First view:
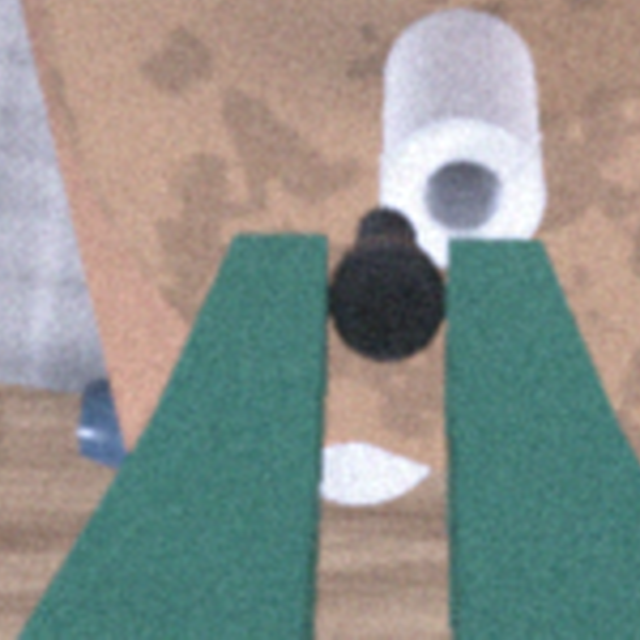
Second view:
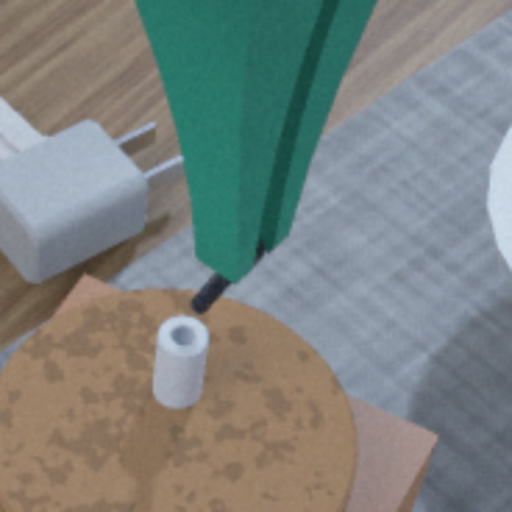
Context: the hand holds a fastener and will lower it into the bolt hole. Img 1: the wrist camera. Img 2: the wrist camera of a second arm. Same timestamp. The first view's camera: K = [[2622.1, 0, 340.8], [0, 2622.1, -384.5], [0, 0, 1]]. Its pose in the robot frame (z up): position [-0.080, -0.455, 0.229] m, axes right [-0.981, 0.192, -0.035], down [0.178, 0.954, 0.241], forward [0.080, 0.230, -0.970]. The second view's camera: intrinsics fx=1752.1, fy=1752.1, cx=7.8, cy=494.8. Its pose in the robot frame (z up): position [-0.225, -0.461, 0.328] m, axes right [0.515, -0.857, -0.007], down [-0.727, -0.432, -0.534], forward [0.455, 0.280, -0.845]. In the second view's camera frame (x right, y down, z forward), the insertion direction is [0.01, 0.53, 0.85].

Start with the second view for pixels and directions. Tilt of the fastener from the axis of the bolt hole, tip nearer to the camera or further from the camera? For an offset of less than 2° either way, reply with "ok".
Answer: Further
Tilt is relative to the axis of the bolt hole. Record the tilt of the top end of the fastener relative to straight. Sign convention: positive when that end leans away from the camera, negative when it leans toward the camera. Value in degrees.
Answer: -12°
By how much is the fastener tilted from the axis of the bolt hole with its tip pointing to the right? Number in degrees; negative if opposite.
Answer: -17
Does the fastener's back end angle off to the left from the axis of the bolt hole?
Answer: No
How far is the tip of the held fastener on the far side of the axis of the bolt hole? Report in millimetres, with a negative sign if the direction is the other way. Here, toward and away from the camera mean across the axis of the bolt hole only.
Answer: 3
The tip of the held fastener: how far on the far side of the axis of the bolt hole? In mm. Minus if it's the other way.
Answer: 3
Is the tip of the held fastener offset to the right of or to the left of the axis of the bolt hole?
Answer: Right
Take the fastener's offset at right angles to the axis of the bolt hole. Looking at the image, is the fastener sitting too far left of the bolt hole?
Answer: No
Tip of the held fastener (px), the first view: (386, 237)
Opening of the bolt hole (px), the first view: (462, 198)
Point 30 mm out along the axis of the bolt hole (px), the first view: (470, 569)
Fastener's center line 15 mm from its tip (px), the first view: (386, 281)
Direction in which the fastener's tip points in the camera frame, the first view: [0.02, 0.11, 0.99]
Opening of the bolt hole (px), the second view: (183, 334)
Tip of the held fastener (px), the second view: (198, 305)
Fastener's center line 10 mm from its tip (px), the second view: (222, 279)
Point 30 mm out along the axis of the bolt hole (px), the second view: (200, 202)
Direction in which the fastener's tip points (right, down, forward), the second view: [-0.24, 0.29, 0.93]
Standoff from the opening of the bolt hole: 4 mm
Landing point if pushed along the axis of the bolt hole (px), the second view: (196, 320)
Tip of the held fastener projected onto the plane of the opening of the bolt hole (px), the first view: (387, 202)
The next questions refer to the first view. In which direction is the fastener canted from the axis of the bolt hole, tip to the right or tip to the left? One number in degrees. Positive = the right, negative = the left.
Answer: -1
